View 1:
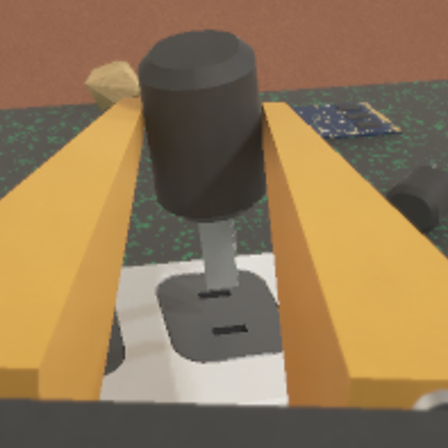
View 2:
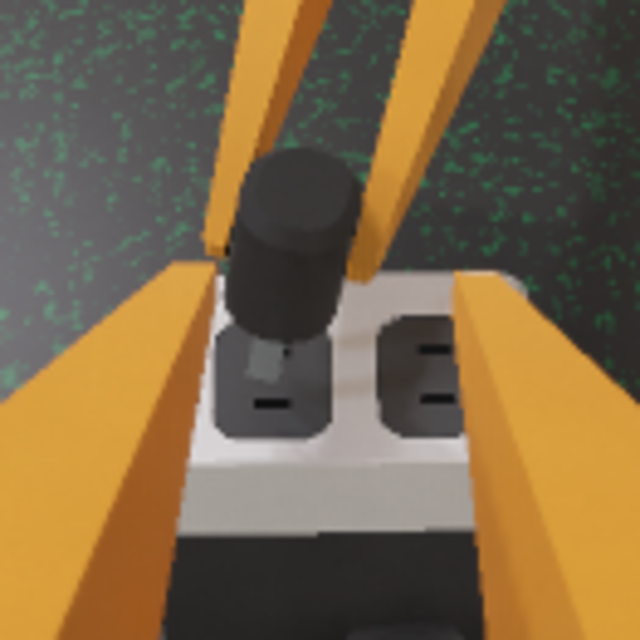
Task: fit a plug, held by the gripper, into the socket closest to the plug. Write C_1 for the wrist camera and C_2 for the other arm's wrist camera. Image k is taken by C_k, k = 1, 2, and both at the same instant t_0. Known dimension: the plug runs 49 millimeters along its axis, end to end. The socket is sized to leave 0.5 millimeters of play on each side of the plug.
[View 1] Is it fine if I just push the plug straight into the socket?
Not yet. Swing the plug's back end 8.6° right and 3.5° farther from the camera, pivoting on its tip. Roll it 14.0° counterclockwise, as seen from its back end. Move the plug 1.1 mm closer to the camera. Then push it straight in.

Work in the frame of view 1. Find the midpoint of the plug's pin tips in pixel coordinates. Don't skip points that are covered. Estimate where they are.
(222, 268)

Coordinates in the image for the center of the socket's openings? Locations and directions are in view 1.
(221, 311)

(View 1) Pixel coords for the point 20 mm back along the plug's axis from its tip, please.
(212, 185)

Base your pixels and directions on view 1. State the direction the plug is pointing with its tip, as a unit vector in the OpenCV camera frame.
[0.11, 0.93, 0.36]

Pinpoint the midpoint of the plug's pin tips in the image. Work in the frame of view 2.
(270, 354)

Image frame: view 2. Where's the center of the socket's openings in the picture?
(272, 377)

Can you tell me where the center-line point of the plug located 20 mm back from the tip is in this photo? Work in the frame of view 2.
(282, 291)

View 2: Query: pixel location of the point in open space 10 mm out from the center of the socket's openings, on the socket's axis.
(270, 349)

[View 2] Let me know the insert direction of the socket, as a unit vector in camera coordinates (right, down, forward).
[0.00, 0.67, 0.74]

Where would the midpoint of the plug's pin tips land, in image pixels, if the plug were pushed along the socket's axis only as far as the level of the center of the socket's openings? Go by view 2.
(272, 382)

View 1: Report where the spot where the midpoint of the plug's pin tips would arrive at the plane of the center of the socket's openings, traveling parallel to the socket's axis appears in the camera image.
(220, 308)
